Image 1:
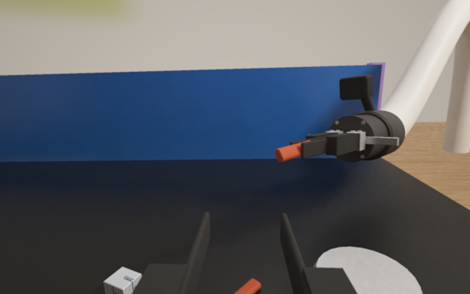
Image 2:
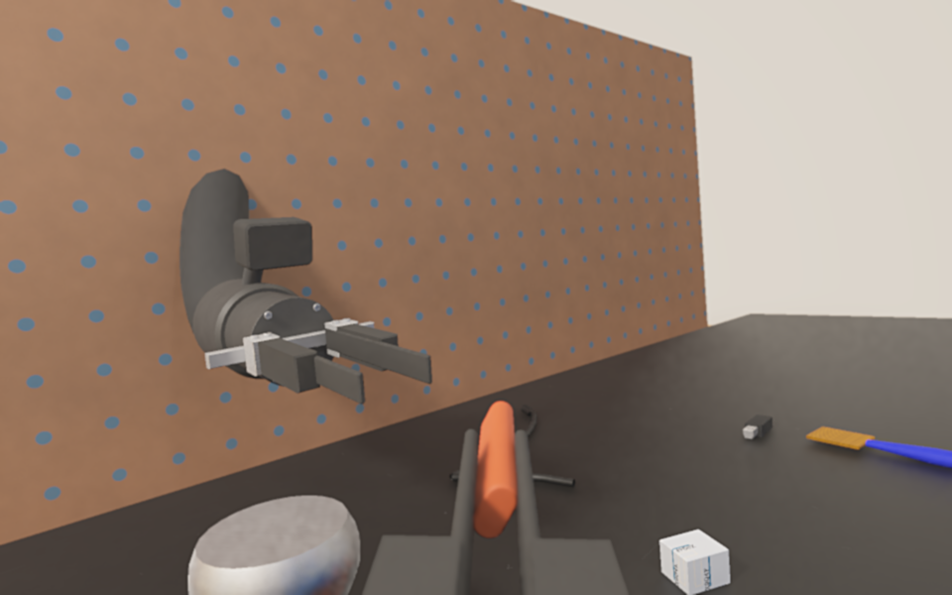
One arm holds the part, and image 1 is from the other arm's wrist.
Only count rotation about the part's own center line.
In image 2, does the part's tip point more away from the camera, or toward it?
away

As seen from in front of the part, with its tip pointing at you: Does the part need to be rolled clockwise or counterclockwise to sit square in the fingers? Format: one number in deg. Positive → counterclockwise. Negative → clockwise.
-26.5

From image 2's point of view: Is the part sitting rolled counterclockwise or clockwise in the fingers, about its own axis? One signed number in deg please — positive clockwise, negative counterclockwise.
26.5

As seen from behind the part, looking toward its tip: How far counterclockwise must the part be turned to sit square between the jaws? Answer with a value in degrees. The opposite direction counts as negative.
26.5
